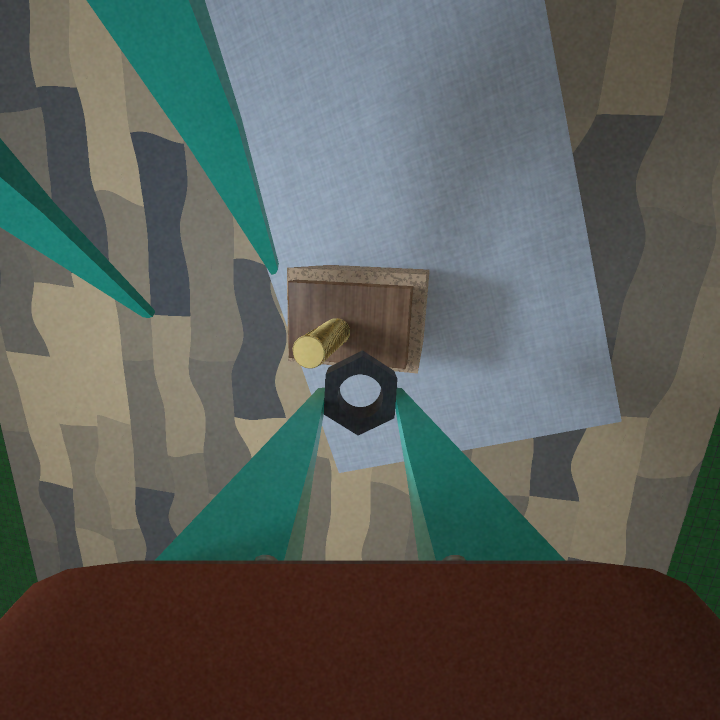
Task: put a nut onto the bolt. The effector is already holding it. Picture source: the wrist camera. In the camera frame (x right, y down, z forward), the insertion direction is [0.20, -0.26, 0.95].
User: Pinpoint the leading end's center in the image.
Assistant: (360, 387)
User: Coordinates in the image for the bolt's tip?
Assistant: (308, 352)
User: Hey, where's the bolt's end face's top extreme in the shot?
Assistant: (307, 336)
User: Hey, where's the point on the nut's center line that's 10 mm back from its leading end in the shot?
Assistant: (360, 392)
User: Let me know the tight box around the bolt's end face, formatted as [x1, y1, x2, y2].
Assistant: [293, 336, 323, 367]
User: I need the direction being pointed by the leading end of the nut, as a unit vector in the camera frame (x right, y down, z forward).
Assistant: [0.00, -0.18, 0.98]
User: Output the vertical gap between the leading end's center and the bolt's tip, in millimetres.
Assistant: 25.5
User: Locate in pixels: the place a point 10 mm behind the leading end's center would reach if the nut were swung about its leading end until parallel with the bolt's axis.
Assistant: (356, 394)
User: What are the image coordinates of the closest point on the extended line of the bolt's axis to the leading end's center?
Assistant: (291, 364)
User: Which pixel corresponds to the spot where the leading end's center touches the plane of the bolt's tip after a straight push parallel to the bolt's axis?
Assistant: (369, 372)
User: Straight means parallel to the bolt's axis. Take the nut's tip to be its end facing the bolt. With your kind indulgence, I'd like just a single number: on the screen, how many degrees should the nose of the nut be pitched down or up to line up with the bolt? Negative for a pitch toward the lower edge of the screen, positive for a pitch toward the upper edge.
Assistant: +5°
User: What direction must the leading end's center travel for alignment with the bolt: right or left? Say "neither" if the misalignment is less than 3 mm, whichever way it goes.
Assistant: left
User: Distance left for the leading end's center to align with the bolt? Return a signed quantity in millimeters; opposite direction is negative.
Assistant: +35.1
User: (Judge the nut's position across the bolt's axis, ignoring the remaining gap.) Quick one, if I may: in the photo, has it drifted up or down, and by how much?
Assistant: Down, 9.6 mm
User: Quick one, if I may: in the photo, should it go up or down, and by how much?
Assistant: Up, 9.6 mm
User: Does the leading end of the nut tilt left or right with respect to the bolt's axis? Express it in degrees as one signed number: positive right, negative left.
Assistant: -11
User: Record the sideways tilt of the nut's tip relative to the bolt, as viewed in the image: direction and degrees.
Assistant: Left, 11°
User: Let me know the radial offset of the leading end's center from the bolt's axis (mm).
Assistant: 36.4
